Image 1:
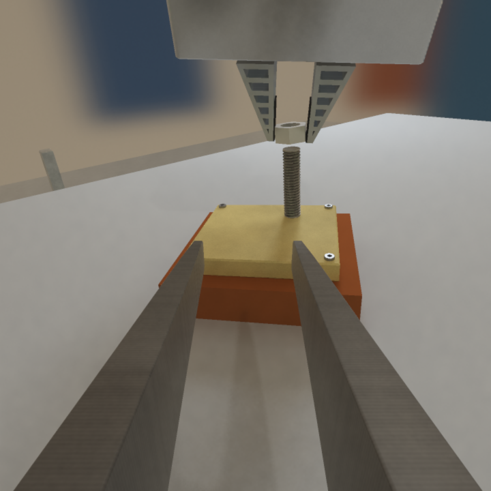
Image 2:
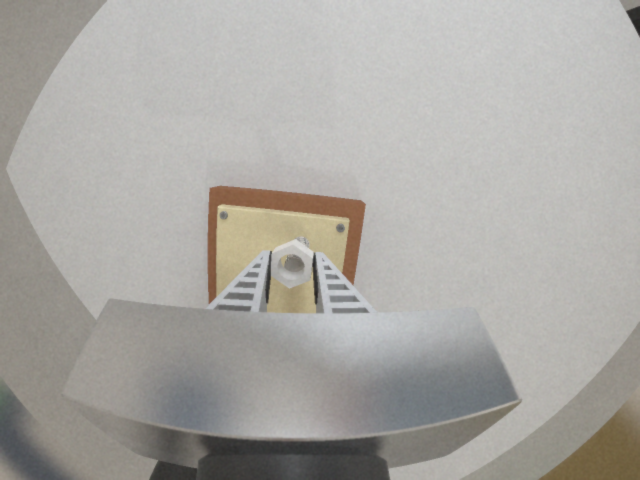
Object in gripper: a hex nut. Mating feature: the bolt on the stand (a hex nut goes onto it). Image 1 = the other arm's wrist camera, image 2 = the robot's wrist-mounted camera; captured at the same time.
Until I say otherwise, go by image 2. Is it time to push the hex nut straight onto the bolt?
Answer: Not yet. Move the hex nut 2 mm right and 6 mm to the far side. Then slide it straight on.

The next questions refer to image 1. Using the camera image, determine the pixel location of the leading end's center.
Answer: (291, 140)

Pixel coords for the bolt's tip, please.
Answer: (291, 148)

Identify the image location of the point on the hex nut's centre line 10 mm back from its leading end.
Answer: (290, 125)

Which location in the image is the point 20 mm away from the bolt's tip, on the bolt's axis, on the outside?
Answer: (290, 116)

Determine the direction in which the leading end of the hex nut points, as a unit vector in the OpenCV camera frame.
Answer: [0.10, 0.88, 0.46]

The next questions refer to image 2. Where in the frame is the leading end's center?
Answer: (293, 260)

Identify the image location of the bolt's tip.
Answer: (294, 268)

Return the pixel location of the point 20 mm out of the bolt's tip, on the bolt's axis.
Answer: (290, 283)

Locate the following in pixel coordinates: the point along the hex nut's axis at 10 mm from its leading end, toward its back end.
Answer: (291, 266)

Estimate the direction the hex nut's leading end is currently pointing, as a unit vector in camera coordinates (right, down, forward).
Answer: [0.02, -0.24, 0.97]

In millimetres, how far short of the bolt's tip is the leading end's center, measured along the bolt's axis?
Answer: 4 mm

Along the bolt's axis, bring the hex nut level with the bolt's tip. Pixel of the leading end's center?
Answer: (294, 257)

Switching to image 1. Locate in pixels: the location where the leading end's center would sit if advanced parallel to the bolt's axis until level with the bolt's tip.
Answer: (291, 146)
